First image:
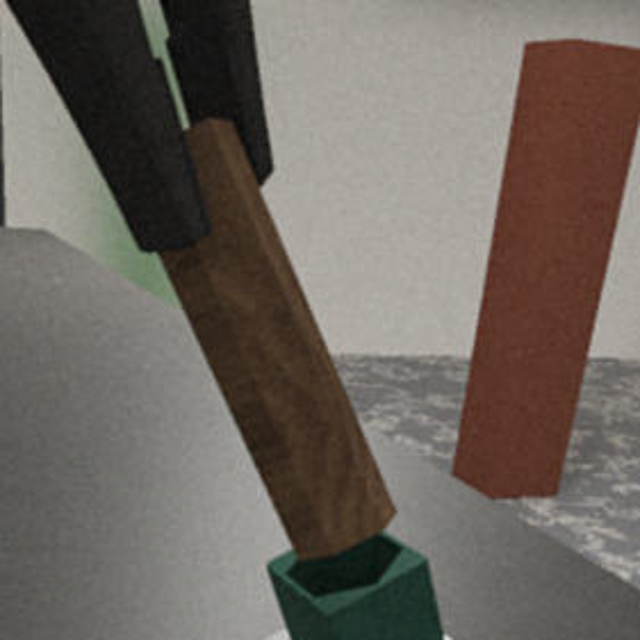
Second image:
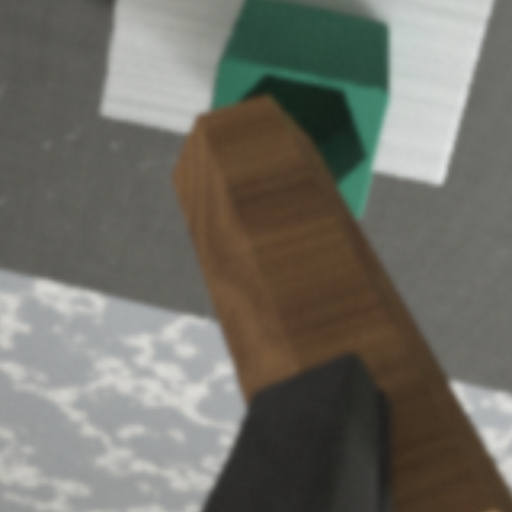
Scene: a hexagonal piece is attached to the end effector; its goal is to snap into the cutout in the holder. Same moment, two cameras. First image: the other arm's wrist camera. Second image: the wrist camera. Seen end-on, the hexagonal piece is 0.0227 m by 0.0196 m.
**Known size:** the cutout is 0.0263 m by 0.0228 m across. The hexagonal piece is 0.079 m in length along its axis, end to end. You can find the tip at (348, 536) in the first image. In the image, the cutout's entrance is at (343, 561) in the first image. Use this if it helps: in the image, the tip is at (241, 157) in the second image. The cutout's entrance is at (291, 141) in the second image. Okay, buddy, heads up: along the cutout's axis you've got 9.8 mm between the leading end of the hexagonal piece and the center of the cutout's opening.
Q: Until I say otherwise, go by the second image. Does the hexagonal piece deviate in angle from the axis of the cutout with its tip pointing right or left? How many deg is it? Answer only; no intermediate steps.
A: Left, 22°
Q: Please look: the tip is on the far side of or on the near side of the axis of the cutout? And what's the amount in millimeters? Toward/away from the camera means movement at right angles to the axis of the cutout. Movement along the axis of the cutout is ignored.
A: Near side, 1 mm
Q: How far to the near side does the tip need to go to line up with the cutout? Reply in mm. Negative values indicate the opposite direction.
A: -1
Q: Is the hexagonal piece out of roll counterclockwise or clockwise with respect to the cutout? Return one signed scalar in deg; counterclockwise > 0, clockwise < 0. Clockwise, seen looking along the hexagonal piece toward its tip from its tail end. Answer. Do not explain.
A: 19
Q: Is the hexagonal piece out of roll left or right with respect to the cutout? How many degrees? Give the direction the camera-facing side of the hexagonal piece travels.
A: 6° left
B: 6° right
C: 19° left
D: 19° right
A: C
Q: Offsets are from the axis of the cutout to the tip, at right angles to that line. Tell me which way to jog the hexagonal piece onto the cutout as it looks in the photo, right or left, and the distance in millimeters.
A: Right, 7 millimeters
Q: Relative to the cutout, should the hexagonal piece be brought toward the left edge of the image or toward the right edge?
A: It should be brought toward the right edge.
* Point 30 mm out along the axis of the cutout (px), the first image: (309, 437)
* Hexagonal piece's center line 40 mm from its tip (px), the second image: (316, 322)
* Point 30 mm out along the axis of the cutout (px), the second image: (272, 240)
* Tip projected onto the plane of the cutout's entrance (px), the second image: (250, 128)
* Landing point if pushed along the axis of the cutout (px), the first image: (358, 575)
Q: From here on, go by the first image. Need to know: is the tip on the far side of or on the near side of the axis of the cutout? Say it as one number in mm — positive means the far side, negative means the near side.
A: -7
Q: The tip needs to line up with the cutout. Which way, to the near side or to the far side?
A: Far side
